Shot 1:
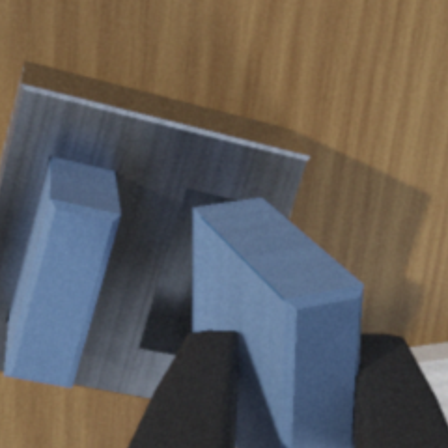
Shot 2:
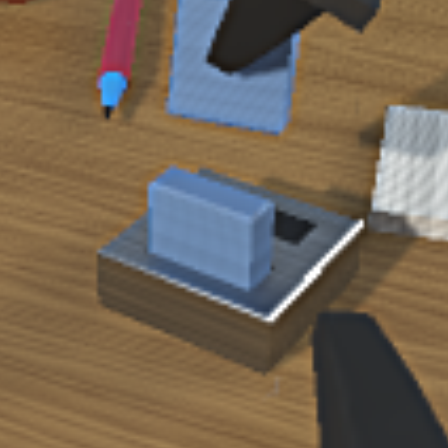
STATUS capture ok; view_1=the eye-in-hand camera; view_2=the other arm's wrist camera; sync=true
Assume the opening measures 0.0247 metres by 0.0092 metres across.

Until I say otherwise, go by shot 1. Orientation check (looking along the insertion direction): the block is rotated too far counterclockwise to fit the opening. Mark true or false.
True

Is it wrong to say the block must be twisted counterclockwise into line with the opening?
Yes

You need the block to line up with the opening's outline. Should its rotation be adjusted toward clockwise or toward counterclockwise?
It should be adjusted toward clockwise.

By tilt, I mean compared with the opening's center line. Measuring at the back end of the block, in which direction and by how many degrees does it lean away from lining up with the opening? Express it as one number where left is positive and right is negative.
-13°

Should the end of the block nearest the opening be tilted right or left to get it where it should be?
right

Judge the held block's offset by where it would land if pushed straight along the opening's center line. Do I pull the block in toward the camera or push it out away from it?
Push it out away from the camera, 7 mm.

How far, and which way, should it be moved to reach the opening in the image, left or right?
3 mm left

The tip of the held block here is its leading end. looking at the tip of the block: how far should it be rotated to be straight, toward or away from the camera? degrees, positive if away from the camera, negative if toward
+6°

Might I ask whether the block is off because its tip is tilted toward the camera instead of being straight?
Yes
